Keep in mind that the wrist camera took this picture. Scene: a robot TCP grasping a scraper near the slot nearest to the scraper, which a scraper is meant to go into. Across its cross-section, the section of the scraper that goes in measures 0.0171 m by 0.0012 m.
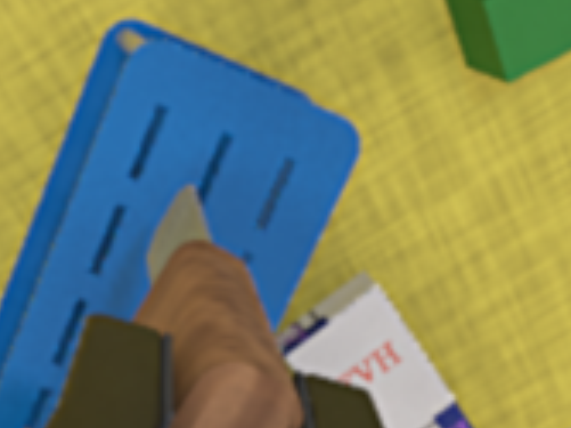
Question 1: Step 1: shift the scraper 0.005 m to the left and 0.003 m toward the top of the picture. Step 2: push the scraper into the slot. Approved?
No. That move goes the wrong way. Swing the scraper's tail end 9° to the right, pivoting on its tip. Roll it 7° anticlockwise, as seen from its tail end. Move the scraper 0.005 m to the right and 0.003 m toward the top of the picture. Then slide it straight in.
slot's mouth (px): (148,144)
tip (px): (168,211)
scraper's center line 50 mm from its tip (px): (184,284)
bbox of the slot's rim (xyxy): [128, 106, 168, 182]
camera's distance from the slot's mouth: 30.0 cm

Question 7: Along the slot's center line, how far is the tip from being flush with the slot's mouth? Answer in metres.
Hard to tell from this far: probably 0.037 to 0.068 m. A closer look would help.
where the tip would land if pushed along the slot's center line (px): (128,158)
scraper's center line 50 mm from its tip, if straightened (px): (228,291)
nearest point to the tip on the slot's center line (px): (191,195)
